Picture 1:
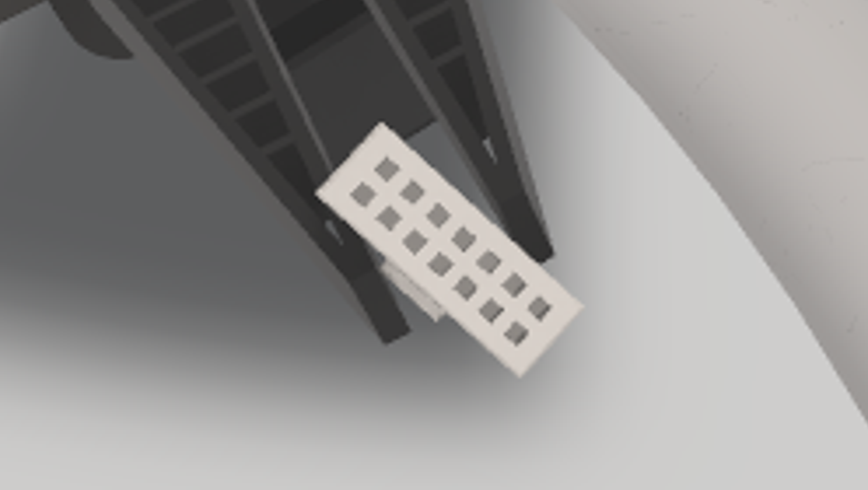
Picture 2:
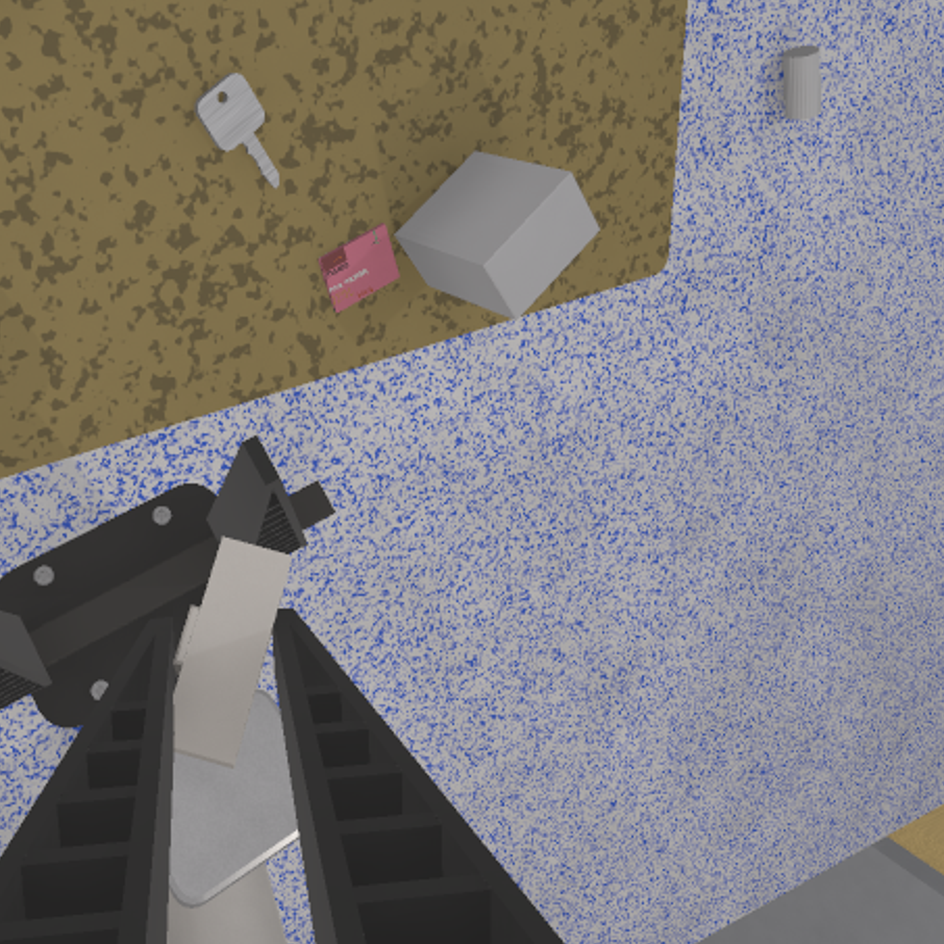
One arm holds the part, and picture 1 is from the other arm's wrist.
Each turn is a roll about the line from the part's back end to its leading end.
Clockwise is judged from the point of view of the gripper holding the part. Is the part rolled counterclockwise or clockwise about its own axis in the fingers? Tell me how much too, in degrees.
20° clockwise
